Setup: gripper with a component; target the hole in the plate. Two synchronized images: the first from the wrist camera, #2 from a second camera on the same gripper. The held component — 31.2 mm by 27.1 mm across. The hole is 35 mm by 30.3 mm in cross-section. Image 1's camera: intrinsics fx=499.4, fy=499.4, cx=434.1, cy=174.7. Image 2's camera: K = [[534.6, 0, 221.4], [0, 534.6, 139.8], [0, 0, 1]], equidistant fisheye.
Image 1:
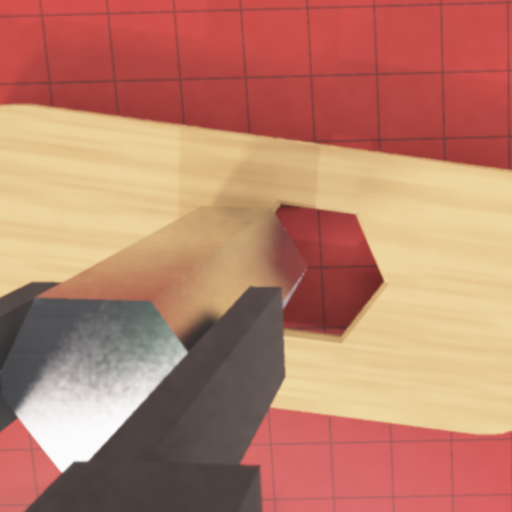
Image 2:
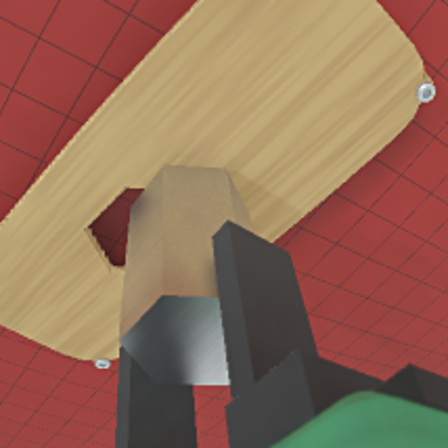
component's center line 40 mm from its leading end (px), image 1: [130, 366]
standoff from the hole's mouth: 2.7 mm
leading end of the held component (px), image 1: [240, 264]
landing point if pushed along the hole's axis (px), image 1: [244, 260]
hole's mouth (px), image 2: [150, 236]

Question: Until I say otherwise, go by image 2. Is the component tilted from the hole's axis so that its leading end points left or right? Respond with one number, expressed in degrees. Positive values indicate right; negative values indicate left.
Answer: 3

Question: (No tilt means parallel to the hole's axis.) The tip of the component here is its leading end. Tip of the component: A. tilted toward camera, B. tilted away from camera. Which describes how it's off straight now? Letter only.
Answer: B

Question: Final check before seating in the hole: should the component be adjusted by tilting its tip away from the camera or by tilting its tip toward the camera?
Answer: It should be adjusted by tilting its tip 4° toward the camera.

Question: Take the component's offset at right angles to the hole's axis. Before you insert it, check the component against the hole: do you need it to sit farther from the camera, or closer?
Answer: Farther

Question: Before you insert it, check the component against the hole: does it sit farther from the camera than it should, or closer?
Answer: Closer
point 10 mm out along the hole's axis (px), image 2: [151, 261]
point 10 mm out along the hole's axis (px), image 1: [298, 287]
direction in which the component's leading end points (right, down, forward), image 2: [-0.08, -0.47, 0.88]
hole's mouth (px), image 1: [309, 273]

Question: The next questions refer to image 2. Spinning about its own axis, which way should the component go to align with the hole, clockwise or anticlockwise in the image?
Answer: It should go clockwise.

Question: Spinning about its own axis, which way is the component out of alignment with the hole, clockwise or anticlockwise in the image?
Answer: It's out anticlockwise.
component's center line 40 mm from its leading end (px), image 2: [197, 323]
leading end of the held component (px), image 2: [190, 210]
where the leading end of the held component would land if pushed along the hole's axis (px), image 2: [189, 204]
